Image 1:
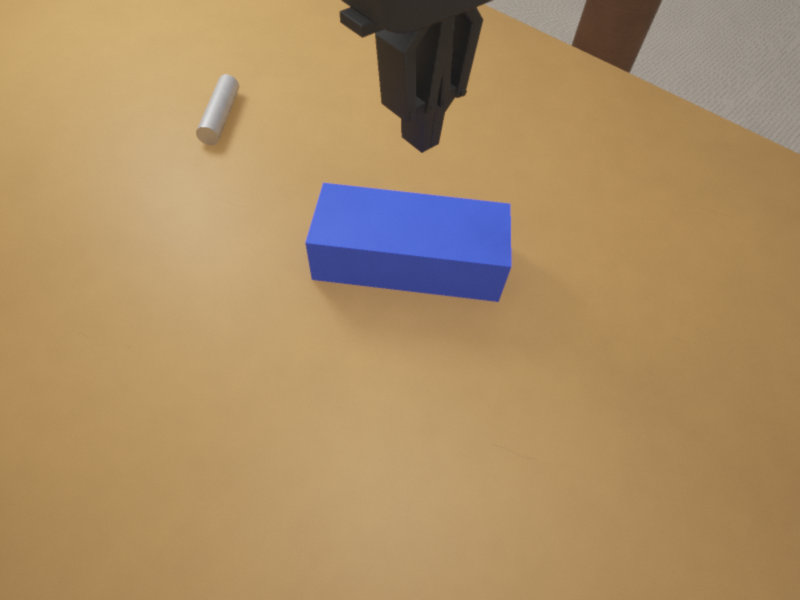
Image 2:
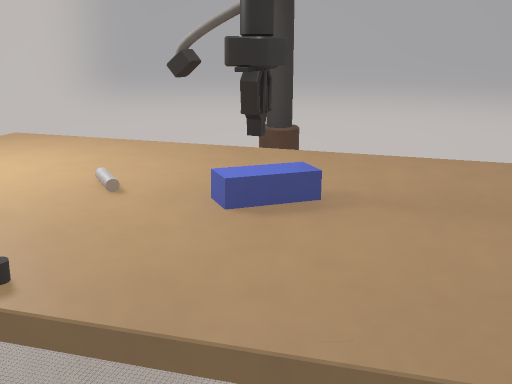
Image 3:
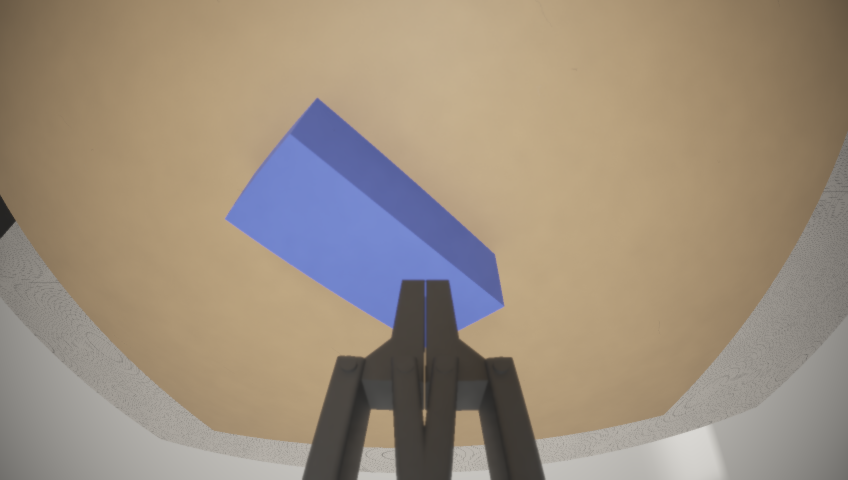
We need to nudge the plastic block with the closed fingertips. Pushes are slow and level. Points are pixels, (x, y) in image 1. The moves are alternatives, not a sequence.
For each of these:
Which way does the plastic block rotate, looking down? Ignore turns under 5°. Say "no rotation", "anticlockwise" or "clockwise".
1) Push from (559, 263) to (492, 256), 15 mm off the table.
no rotation
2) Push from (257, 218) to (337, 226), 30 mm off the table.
no rotation
